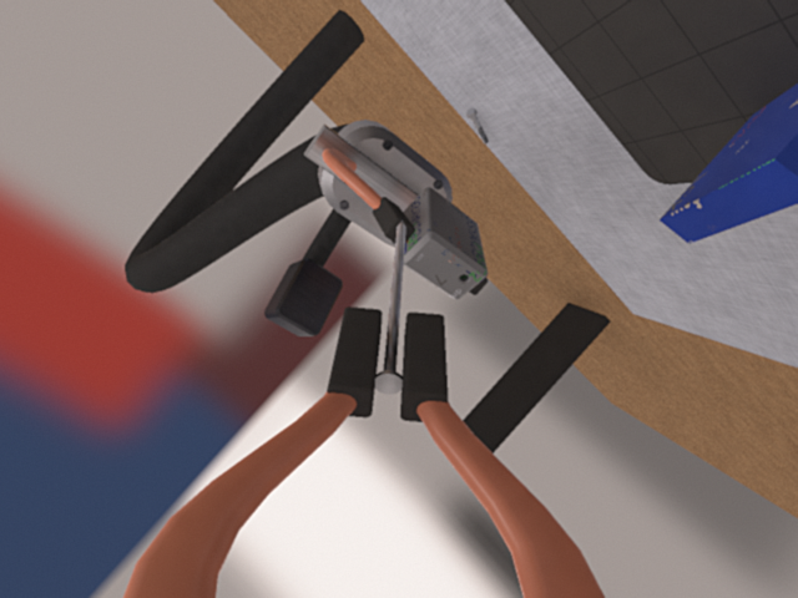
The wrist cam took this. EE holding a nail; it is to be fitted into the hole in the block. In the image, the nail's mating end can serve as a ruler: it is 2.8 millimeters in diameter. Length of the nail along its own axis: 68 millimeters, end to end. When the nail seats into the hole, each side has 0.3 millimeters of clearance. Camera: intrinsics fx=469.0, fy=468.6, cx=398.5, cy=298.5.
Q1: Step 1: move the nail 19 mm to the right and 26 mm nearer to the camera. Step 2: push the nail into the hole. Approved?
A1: Not yet. That move goes the wrong way. Tilt the nail's tail end 3° further from the camera, pivoting on its tip. Move the nail 19 mm to the right and 26 mm further from the camera. Then guide it straight in.
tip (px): x=402, y=221
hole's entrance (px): x=464, y=278
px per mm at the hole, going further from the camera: 2.2
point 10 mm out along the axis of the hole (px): x=466, y=297
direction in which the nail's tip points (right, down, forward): [0.04, -0.61, 0.79]
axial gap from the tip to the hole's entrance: 2 mm
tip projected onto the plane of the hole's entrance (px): x=402, y=218
